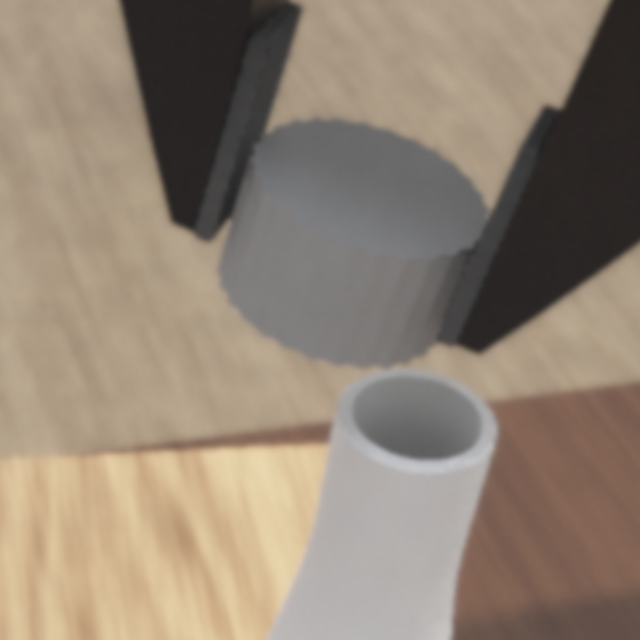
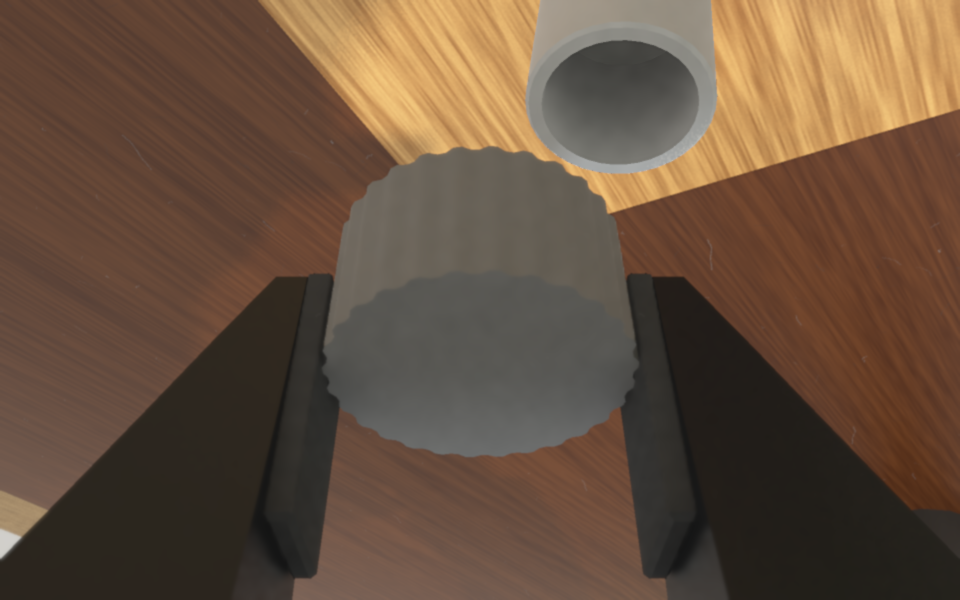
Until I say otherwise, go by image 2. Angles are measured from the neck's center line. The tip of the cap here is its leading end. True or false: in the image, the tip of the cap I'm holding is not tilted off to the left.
False
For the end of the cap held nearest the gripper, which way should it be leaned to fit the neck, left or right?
left
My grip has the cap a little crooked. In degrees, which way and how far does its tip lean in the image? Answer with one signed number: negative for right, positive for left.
8°
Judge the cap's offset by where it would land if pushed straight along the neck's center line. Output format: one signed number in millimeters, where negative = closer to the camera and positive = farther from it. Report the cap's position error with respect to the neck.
5.4
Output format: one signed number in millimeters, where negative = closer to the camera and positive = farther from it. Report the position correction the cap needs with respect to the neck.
-5.4
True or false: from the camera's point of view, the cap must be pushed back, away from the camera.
False
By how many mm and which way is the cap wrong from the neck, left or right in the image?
11.8 mm left
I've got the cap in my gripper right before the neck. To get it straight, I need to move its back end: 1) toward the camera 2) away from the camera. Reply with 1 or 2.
2
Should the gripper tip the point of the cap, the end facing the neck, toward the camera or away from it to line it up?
Toward the camera
